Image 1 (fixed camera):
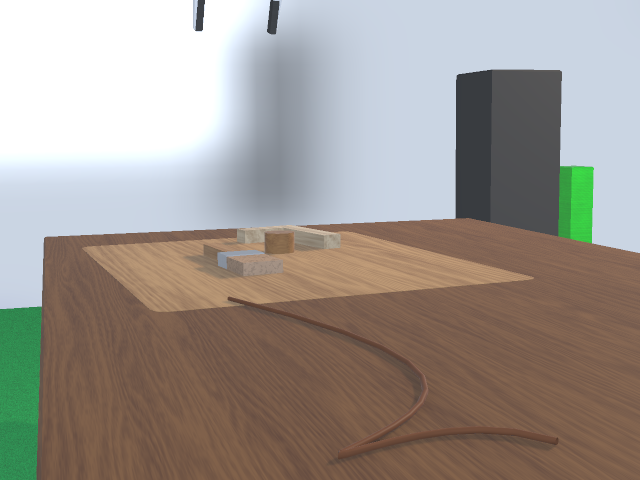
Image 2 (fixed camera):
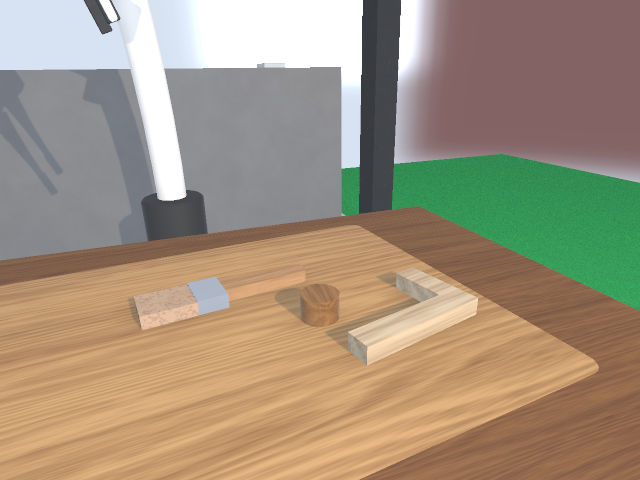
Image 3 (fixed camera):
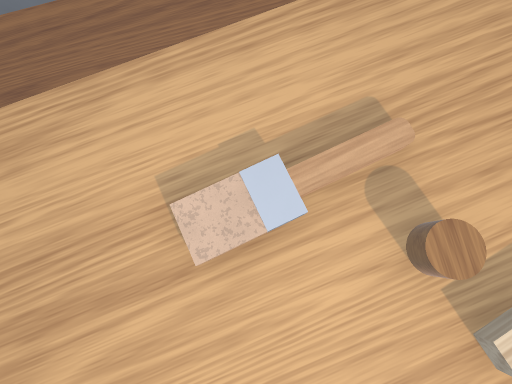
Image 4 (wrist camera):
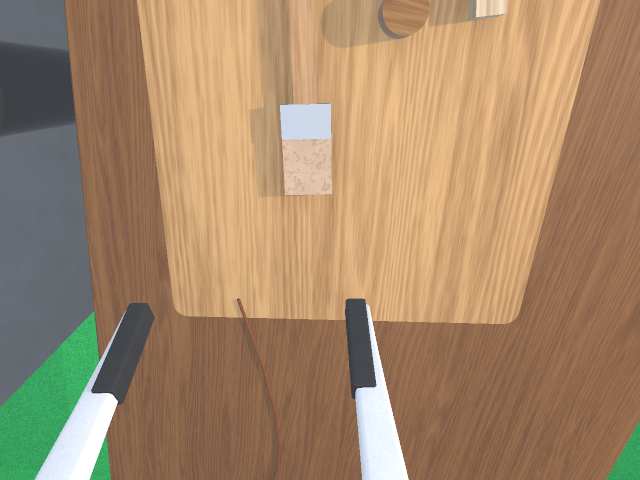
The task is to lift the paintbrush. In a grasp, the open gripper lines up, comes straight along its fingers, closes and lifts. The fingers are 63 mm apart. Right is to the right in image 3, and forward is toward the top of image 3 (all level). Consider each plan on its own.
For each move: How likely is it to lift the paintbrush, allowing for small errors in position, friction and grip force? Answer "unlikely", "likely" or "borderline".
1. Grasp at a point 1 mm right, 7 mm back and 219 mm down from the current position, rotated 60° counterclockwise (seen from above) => unlikely
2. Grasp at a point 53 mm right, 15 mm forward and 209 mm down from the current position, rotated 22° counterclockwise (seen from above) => borderline
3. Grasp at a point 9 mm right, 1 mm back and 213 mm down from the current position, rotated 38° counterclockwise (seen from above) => unlikely
